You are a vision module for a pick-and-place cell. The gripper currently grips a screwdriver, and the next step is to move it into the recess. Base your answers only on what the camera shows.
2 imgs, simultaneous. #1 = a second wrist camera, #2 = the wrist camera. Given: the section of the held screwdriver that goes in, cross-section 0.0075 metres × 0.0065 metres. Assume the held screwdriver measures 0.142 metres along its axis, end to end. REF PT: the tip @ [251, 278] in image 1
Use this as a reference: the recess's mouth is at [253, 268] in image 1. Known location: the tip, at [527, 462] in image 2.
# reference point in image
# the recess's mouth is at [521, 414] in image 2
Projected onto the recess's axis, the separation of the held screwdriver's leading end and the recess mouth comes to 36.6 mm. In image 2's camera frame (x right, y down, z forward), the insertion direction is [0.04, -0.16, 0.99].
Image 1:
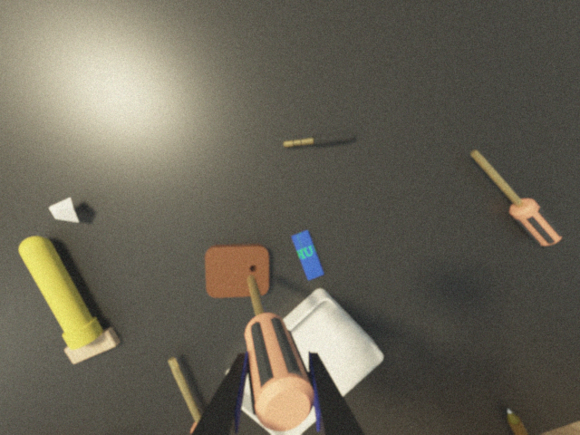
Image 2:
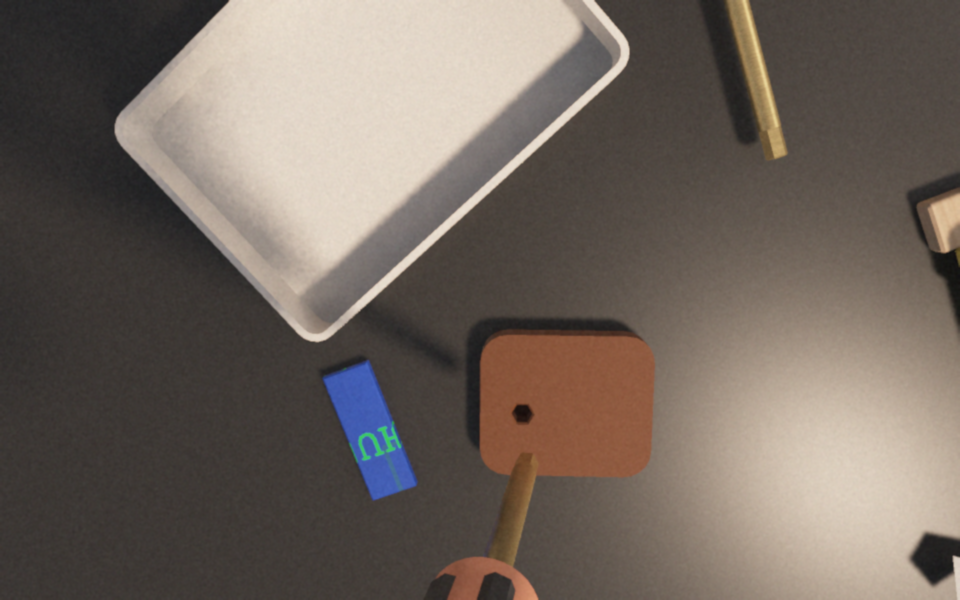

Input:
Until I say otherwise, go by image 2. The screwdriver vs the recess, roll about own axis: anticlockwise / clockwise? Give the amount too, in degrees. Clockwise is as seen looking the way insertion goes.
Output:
0°
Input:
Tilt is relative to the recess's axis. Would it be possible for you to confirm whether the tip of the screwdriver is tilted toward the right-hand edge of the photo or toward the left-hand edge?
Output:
It is tilted toward the right-hand edge.
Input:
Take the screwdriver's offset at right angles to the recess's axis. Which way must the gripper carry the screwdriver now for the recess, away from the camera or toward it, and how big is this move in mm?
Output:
Toward the camera, 4.5 mm.
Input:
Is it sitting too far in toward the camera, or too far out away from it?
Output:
Too far out away from it
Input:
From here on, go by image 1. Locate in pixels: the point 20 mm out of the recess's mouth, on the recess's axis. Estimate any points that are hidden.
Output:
[253, 276]
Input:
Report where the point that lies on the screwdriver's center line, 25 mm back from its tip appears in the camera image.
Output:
[254, 289]
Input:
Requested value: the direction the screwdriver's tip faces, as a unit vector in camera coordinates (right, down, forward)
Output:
[-0.24, -0.15, 0.96]
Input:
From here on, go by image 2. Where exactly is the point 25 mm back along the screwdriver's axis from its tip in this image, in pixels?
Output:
[517, 493]
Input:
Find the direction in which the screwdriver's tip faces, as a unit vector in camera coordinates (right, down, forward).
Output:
[0.17, -0.15, 0.97]
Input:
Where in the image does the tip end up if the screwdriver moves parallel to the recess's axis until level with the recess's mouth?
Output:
[525, 425]
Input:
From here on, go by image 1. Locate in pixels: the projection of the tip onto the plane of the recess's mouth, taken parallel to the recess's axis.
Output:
[252, 264]
